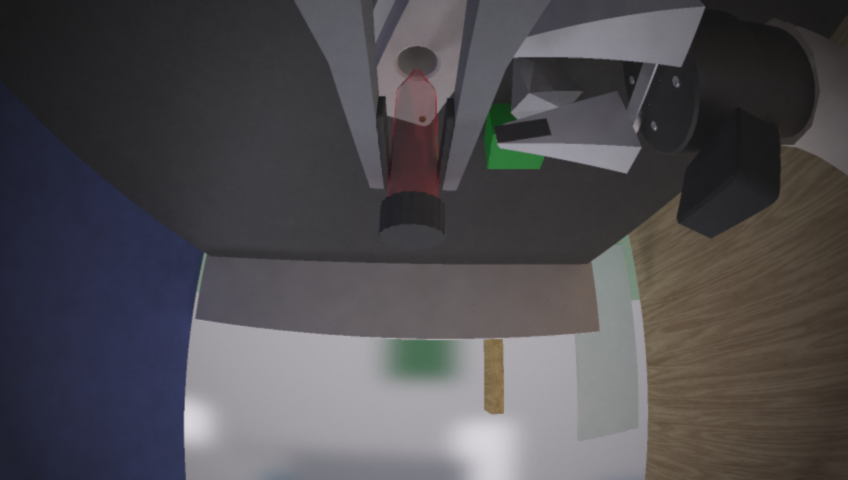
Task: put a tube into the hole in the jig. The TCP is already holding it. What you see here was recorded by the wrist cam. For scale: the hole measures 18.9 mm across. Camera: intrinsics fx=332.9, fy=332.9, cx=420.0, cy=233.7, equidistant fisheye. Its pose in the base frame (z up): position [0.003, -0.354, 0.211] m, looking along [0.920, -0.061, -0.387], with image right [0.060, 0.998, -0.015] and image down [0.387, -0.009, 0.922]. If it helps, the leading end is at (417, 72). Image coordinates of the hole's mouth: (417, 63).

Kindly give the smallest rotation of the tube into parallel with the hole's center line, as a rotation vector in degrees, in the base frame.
[0, 0, 0]
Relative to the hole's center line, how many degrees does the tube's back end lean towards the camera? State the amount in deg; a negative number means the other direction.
0
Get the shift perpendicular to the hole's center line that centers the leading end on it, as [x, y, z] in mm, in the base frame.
[0.3, 0.0, 0.0]
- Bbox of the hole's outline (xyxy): [396, 47, 437, 78]
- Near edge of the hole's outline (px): (417, 47)
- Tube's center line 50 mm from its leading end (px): (414, 160)
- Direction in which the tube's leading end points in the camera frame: [0.02, -0.92, 0.39]
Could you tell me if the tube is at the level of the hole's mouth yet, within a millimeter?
No
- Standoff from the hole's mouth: 6.7 mm
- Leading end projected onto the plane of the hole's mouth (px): (417, 63)
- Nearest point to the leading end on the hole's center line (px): (417, 72)
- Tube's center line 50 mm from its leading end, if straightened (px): (414, 161)
